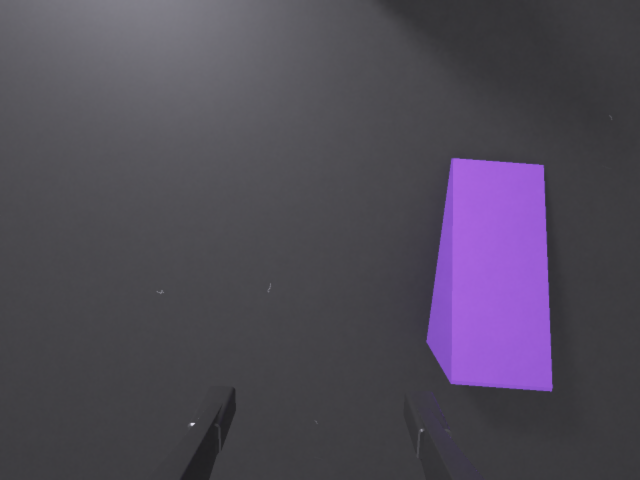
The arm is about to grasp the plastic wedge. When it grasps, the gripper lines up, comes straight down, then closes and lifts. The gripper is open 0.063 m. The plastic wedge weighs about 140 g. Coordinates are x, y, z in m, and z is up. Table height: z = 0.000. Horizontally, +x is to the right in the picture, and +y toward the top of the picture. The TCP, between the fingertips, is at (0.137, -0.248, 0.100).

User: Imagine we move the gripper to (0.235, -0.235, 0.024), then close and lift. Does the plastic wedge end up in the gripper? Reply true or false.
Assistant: true

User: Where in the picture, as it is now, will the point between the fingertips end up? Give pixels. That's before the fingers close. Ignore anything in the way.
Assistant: (496, 301)

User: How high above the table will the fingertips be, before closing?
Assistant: 0.024 m

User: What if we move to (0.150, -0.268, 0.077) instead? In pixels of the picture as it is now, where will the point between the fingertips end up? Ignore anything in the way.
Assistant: (350, 412)

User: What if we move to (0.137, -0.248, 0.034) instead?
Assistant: (321, 328)
